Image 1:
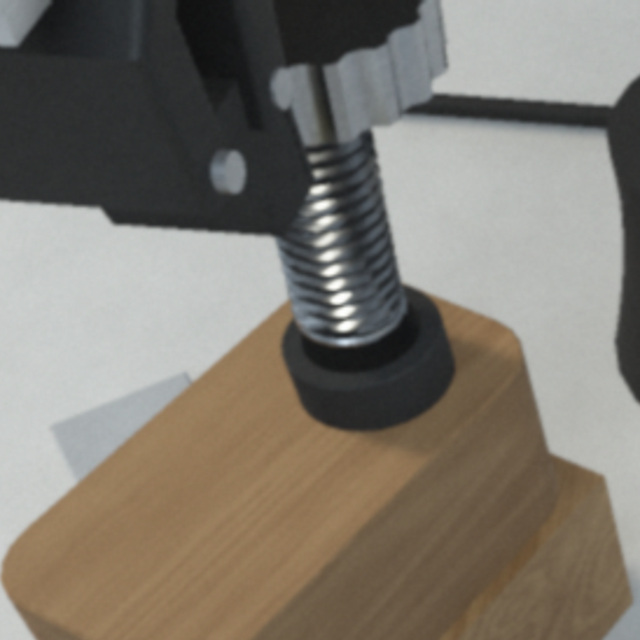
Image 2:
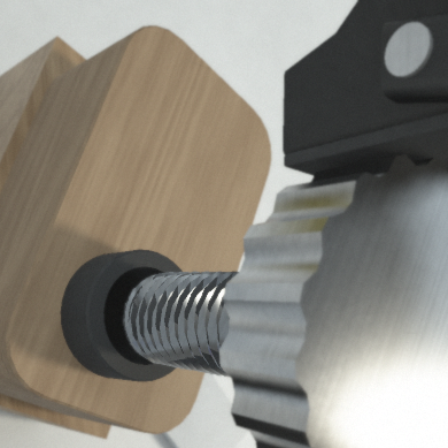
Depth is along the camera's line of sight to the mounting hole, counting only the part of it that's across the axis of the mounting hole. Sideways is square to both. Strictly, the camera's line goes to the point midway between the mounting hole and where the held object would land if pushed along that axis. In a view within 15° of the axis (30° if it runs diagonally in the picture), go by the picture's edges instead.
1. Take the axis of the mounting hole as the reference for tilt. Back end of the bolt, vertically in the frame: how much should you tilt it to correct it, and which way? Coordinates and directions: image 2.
3°, up
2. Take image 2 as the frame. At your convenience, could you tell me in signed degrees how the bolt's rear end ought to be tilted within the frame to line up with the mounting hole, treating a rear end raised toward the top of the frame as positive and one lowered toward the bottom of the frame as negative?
+3°
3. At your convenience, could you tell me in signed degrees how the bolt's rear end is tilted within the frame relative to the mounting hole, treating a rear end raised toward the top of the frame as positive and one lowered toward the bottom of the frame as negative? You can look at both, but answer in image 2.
-3°
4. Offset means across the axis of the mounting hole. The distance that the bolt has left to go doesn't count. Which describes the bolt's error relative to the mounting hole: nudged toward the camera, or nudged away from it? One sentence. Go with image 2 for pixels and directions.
It's nudged away from the camera.
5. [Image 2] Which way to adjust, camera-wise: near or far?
Near.
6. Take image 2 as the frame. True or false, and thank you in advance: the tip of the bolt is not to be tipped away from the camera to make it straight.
True
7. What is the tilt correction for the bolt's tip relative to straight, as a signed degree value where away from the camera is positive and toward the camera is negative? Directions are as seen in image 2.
-4°
